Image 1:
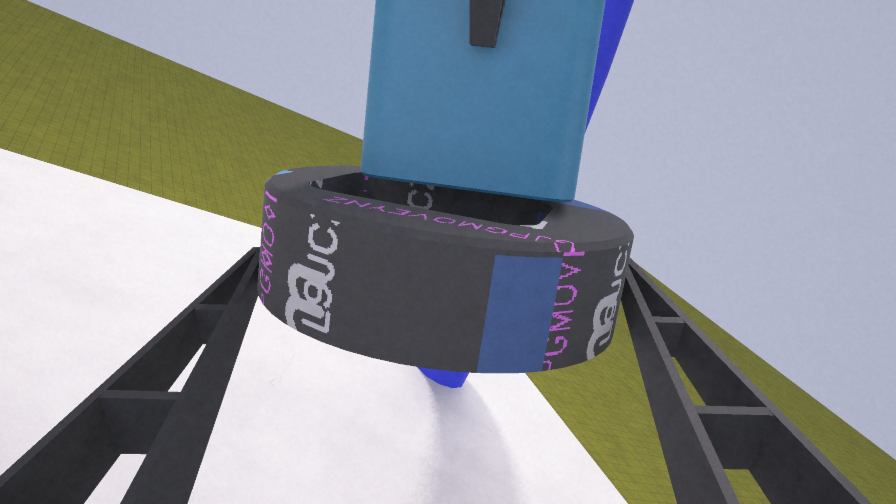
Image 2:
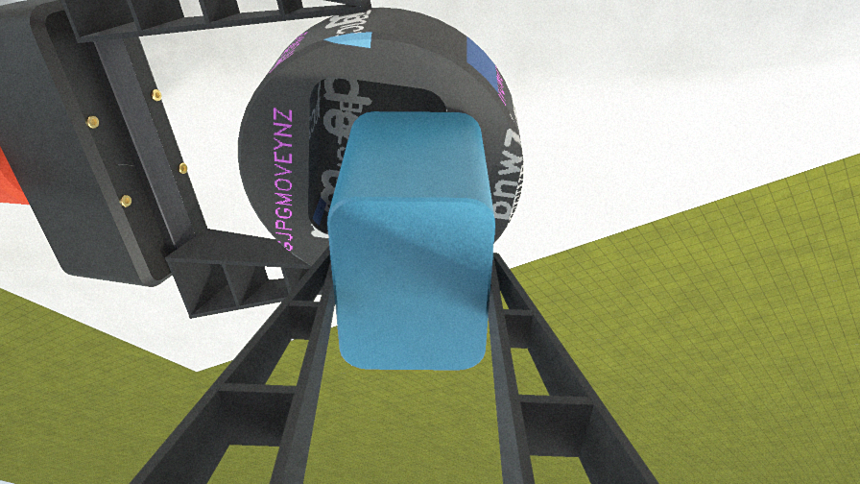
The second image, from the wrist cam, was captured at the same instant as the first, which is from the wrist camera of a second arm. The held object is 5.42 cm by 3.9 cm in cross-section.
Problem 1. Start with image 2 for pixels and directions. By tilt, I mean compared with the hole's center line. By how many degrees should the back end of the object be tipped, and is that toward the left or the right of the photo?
2.0°, toward the left.
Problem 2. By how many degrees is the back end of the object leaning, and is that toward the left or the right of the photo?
2.0°, toward the right.
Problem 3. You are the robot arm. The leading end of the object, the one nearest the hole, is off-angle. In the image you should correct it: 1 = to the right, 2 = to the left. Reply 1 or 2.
1
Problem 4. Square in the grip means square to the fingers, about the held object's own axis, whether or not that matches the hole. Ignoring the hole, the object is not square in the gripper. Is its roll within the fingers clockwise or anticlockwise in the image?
Anticlockwise
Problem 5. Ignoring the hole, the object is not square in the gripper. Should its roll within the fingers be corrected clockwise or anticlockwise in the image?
Clockwise
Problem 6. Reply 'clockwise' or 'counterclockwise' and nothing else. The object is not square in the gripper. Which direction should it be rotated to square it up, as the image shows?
clockwise
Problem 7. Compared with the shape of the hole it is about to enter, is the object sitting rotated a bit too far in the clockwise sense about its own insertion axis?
No
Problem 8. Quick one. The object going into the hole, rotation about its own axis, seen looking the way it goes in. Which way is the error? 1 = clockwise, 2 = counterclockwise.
2
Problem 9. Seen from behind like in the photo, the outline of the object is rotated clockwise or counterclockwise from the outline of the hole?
counterclockwise
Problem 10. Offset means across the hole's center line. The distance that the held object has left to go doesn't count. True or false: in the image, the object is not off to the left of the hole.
True
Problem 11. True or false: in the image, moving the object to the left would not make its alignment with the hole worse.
True
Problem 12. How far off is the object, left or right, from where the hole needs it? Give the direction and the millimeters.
14.6 mm right
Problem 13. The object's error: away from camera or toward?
Away from the camera.
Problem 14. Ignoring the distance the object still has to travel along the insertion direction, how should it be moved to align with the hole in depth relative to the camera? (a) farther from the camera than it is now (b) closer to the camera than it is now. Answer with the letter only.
b
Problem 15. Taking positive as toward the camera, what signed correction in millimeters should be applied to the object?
+4.3 mm
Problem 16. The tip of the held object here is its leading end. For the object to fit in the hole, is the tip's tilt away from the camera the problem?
Yes
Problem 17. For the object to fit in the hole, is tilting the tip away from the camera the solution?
No
